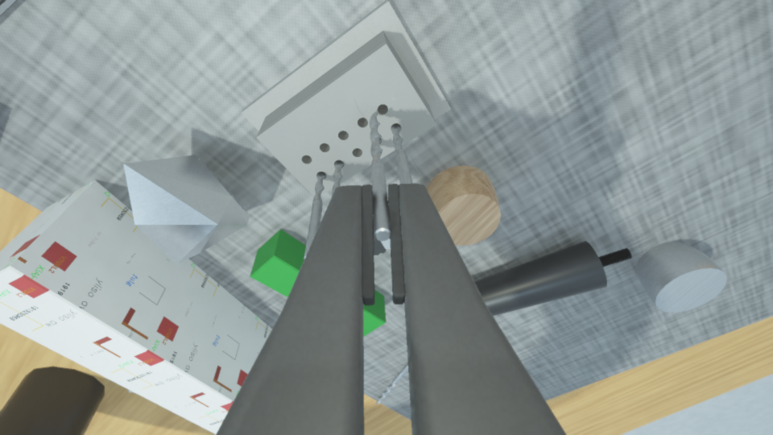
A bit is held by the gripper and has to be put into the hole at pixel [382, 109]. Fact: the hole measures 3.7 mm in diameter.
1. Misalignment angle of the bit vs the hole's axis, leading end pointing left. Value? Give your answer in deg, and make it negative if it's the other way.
0
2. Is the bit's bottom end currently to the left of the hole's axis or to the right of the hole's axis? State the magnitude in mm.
3.1 mm left
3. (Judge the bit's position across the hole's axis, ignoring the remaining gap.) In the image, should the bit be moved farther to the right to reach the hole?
Yes
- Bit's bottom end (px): [374, 115]
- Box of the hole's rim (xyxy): [377, 104, 388, 114]
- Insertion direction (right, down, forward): [-0.06, -0.62, 0.78]
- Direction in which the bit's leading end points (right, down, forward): [-0.05, -0.62, 0.78]
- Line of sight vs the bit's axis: 23°
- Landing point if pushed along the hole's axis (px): [373, 109]
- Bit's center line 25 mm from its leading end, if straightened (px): [377, 152]
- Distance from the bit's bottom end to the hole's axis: 3.1 mm
